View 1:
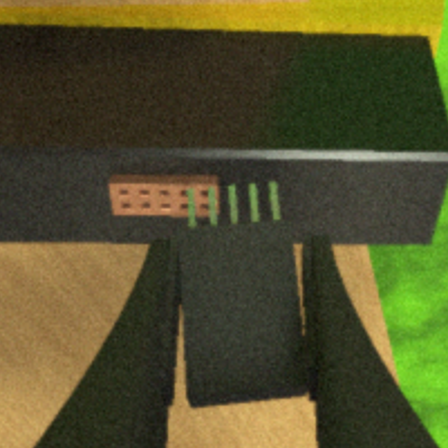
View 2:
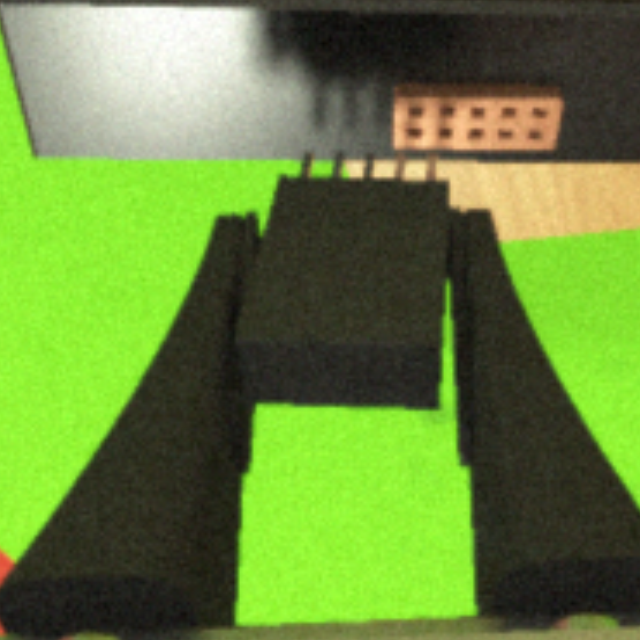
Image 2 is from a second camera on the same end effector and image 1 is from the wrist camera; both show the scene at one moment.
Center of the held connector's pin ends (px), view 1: (232, 191)
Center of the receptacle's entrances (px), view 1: (165, 200)
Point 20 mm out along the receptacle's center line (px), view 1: (156, 292)
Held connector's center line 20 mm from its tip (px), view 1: (241, 302)
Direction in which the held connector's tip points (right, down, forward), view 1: [-0.12, -0.89, 0.44]
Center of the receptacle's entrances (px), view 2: (477, 124)
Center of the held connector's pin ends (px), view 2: (371, 170)
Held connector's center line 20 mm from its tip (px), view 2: (354, 274)
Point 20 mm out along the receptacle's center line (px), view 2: (488, 266)
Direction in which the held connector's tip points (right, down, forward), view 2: [0.02, -0.49, 0.87]
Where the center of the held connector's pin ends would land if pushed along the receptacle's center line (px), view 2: (371, 154)
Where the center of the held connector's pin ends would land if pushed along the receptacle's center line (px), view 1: (232, 180)
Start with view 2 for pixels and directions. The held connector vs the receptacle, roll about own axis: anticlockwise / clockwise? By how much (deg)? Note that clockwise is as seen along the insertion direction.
2° anticlockwise
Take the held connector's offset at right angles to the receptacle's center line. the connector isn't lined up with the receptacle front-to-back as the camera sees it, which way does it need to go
forward, toward the camera
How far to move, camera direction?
4 mm toward the camera.
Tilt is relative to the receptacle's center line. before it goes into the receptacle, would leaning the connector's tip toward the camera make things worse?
no
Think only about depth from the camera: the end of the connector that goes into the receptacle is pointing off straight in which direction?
Away from the camera
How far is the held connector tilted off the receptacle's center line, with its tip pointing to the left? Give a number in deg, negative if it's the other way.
-4
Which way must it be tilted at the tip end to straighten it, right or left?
left
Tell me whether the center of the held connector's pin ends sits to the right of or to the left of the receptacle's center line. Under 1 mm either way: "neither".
Left
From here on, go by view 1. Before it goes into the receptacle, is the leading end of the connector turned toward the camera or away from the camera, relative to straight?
toward
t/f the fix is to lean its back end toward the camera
true
